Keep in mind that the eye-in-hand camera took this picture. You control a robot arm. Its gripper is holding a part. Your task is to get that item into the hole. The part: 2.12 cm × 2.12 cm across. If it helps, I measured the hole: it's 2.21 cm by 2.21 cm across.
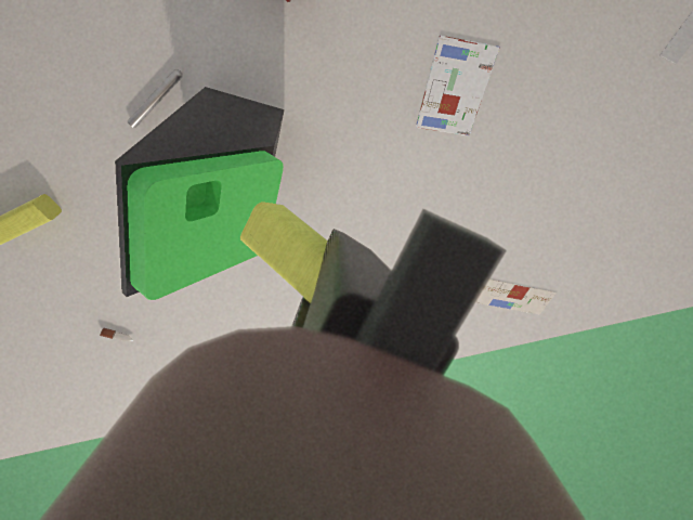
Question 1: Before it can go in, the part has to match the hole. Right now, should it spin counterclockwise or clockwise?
counterclockwise
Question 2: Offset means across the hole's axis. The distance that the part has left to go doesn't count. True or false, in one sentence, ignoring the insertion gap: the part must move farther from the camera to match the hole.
True, it must move farther from the camera.
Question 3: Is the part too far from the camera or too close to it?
Too close to the camera, by 12 mm.
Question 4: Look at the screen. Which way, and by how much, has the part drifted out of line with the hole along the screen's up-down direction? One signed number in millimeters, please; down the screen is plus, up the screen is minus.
-8 mm
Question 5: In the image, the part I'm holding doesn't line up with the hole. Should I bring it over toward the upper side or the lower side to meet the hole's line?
lower
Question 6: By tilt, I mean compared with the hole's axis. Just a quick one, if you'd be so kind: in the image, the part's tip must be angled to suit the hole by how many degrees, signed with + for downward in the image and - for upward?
+6°
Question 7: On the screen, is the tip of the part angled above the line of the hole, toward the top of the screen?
Yes
